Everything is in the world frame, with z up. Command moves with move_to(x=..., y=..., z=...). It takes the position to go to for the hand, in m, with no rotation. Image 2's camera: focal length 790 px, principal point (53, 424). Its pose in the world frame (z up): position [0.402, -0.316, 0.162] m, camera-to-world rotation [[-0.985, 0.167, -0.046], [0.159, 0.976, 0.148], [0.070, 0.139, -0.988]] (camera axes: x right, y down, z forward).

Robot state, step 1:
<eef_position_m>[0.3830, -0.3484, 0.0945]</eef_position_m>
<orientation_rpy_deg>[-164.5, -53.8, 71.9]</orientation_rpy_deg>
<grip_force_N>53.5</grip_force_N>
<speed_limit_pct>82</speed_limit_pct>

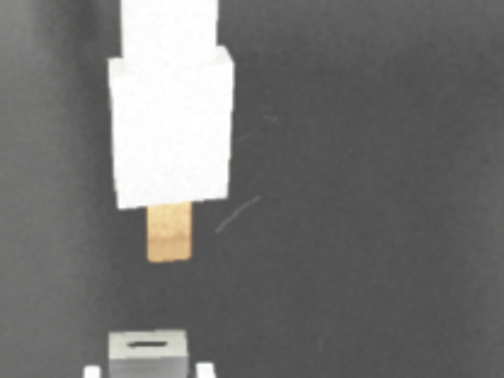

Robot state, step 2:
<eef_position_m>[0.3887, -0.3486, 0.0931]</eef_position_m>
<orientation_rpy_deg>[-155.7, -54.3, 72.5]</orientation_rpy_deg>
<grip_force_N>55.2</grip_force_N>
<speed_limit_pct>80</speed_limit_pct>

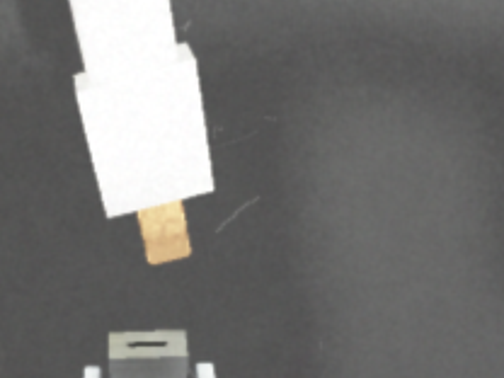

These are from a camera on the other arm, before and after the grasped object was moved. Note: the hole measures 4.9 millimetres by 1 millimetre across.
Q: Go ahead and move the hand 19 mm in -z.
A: move_to(x=0.3887, y=-0.3486, z=0.0741)
